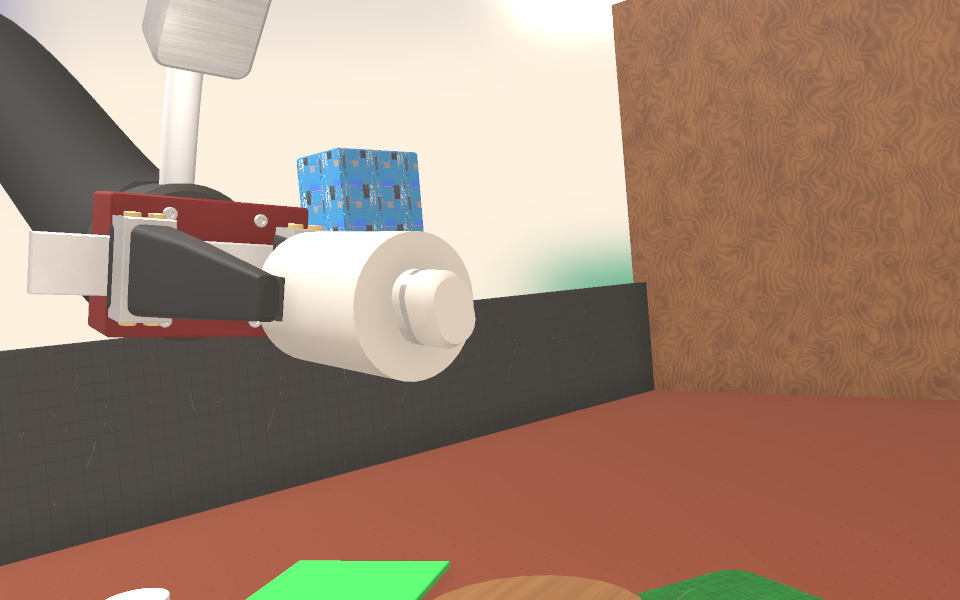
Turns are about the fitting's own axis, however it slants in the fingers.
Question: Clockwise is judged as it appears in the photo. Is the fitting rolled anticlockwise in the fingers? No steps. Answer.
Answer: Yes
